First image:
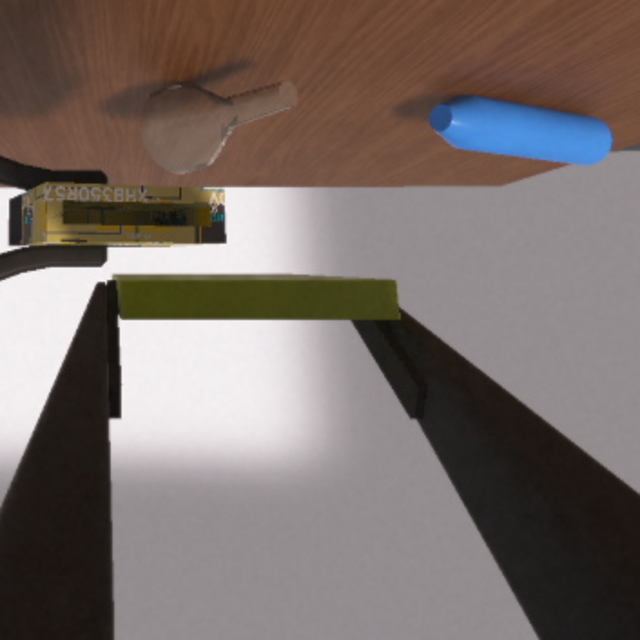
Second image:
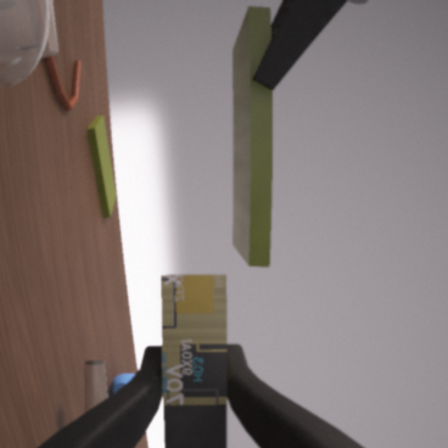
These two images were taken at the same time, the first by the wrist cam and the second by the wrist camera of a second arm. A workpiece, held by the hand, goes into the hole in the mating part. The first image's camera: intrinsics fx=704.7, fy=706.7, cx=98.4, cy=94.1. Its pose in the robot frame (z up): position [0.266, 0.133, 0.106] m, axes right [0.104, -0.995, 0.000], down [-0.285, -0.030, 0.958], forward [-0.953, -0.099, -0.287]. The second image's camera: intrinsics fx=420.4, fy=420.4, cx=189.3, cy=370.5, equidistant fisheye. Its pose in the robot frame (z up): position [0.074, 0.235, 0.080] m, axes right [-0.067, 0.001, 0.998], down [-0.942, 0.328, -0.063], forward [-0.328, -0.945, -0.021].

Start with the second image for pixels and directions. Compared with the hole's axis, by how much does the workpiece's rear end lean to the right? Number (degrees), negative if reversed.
1.5

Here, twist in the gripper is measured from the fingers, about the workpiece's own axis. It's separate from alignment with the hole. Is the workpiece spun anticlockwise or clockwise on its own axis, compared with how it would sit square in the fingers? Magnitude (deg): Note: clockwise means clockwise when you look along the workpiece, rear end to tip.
0.0 degrees

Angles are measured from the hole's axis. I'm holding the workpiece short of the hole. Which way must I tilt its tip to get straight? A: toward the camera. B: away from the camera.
A

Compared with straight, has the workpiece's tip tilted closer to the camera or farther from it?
Farther from the camera.

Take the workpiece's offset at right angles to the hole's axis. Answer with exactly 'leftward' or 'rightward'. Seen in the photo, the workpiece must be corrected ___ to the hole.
leftward

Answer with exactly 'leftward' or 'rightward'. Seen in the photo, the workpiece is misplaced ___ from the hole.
rightward

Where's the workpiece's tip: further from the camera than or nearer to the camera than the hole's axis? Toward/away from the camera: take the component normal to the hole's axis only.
Further

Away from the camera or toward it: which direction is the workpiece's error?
Away from the camera.
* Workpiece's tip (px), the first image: (194, 285)
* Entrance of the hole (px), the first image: (139, 213)
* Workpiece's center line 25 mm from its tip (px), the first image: (208, 288)
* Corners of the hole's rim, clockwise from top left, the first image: (62, 200), (210, 204), (211, 226), (62, 224)
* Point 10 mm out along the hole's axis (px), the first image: (151, 211)
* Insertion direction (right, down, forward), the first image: [-0.30, 0.22, 0.93]
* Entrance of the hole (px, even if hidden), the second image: (192, 283)
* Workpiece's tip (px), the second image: (248, 254)
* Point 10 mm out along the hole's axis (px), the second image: (192, 252)
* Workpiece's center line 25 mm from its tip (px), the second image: (249, 184)
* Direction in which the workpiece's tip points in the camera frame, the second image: [0.01, 0.91, 0.42]
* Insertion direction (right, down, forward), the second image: [0.01, 0.99, 0.13]
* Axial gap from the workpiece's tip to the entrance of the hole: 11.2 mm
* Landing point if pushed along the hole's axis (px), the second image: (249, 285)
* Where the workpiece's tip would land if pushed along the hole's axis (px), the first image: (178, 284)

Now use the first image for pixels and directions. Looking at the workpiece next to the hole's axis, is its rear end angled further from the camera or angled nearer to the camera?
Nearer

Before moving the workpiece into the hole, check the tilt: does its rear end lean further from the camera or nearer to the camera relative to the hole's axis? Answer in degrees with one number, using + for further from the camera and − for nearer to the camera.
-17.7
